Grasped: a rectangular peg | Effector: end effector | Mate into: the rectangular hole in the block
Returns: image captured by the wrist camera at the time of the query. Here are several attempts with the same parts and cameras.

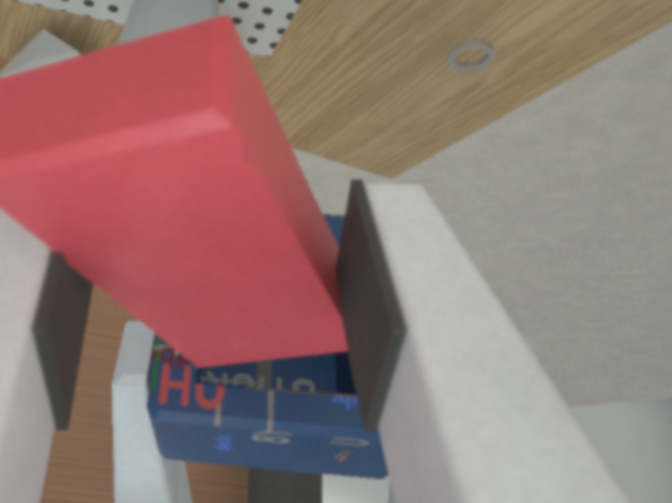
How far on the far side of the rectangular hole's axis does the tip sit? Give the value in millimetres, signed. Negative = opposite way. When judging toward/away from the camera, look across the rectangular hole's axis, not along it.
-1.9
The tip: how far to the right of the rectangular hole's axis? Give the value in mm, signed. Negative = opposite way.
-1.9
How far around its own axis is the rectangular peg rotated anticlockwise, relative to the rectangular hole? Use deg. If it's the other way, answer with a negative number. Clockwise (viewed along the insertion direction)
4.6
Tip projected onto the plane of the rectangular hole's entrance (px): [268, 347]
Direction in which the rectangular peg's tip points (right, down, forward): [0.36, 0.53, 0.76]

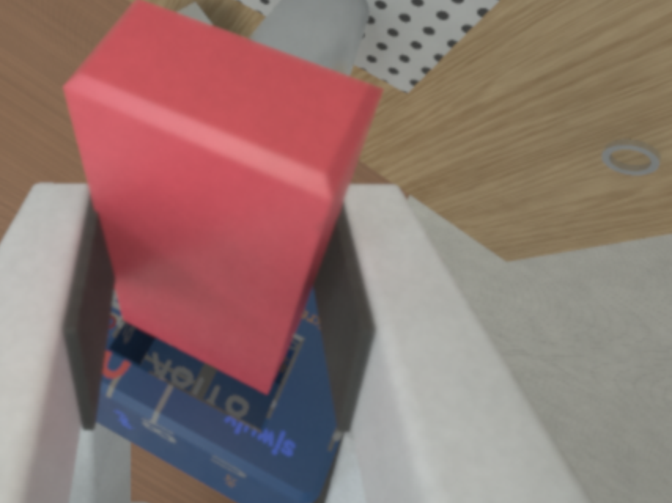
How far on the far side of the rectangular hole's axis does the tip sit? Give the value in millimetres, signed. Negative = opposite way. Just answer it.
0.4
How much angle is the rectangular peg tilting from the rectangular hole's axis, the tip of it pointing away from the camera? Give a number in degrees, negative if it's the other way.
0.2
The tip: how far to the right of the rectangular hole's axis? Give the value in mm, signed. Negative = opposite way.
1.1
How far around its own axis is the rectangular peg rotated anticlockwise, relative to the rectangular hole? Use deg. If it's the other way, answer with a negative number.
0.0
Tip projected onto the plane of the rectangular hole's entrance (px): [210, 341]
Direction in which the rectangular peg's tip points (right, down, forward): [0.00, 0.56, 0.83]

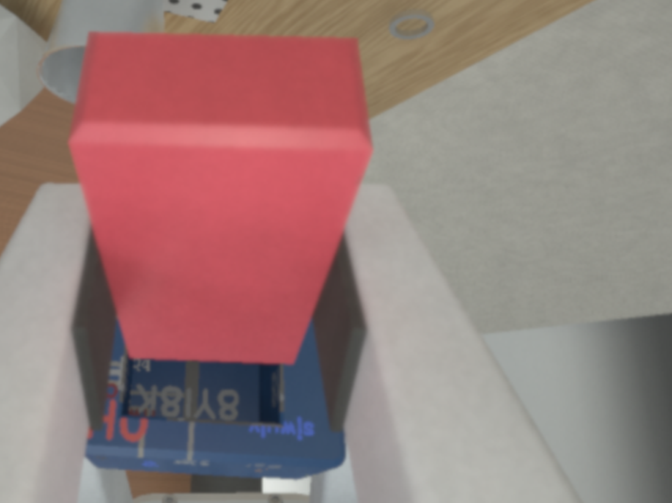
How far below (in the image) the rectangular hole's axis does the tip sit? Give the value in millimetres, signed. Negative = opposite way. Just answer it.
-3.6
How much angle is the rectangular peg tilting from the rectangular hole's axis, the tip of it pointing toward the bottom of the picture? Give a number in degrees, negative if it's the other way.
5.4
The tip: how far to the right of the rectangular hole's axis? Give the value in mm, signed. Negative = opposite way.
0.2
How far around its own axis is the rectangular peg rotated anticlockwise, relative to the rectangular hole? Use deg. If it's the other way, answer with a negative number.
0.5
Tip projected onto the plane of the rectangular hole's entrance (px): [204, 351]
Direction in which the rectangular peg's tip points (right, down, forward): [0.01, 0.57, 0.82]

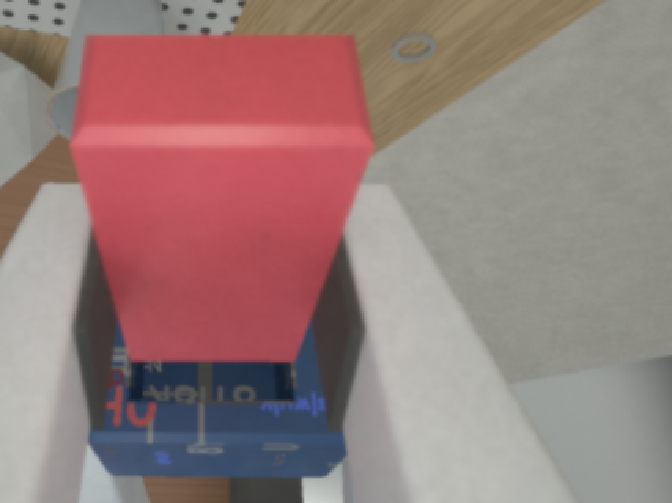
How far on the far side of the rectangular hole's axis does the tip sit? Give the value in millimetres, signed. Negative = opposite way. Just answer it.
0.0
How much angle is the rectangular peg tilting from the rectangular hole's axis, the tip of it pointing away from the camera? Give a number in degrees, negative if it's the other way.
0.0
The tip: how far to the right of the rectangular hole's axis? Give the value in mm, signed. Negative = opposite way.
0.0
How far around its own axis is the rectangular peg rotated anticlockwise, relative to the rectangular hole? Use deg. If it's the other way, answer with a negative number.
0.0
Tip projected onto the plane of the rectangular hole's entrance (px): [211, 353]
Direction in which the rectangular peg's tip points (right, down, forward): [0.01, 0.57, 0.82]

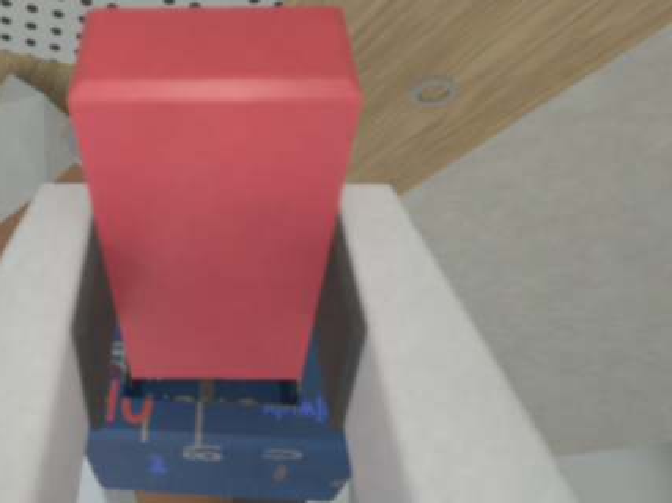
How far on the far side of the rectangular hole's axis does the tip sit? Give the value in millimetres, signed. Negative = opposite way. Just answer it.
-2.4
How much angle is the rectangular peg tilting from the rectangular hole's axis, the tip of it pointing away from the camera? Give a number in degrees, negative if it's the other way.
-2.7
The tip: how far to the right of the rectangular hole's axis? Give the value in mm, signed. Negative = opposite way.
0.4
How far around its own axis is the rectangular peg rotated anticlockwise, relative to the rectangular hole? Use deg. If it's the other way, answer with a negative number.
2.3
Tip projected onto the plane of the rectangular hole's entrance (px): [214, 365]
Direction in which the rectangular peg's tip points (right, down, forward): [0.02, 0.67, 0.74]

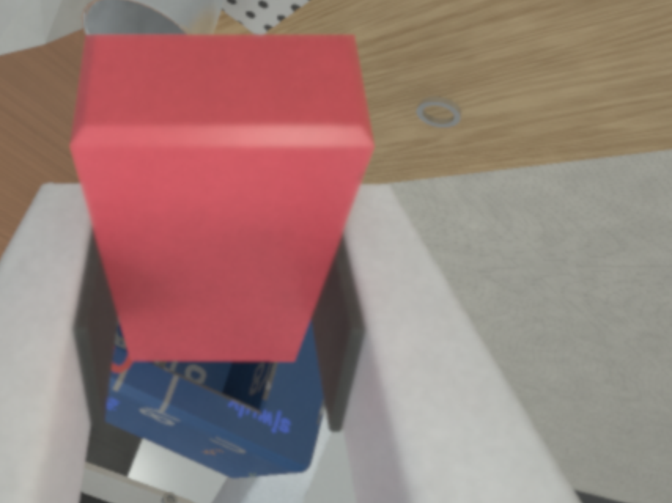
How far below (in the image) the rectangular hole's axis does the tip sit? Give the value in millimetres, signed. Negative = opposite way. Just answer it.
1.3
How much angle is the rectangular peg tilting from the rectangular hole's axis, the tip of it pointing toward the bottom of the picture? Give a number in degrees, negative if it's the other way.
7.0
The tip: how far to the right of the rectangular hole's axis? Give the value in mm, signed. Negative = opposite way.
-2.1
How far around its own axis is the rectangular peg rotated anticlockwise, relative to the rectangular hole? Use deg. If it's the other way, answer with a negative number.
19.5
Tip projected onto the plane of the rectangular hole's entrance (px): [190, 339]
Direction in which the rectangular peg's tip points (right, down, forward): [0.01, 0.57, 0.82]

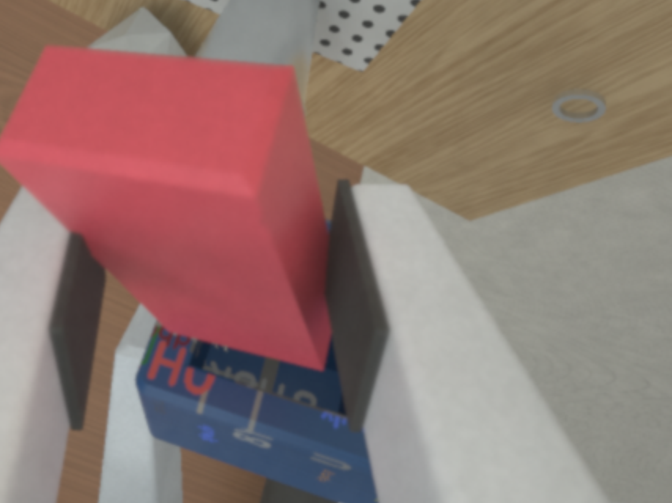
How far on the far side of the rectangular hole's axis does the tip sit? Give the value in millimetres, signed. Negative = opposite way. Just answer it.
0.4
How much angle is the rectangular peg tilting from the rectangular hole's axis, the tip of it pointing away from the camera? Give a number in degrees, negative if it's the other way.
7.2
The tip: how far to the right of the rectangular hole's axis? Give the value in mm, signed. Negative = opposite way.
-5.7
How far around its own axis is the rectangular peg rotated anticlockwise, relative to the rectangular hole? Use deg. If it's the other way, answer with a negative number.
0.2
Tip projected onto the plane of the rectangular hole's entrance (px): [251, 332]
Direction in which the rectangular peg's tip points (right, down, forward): [0.25, 0.50, 0.83]

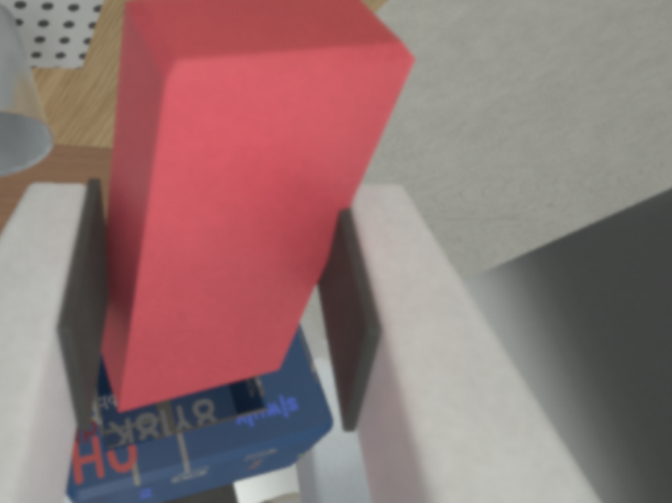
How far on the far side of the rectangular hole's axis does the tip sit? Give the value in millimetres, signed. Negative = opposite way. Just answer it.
-1.8
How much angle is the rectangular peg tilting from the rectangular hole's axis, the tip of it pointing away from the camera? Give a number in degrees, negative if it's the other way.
-14.2
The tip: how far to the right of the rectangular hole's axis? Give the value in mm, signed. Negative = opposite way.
0.8
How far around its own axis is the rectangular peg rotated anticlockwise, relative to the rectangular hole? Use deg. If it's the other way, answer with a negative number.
4.0
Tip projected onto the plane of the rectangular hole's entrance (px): [179, 392]
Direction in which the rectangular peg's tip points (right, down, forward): [-0.15, 0.73, 0.66]
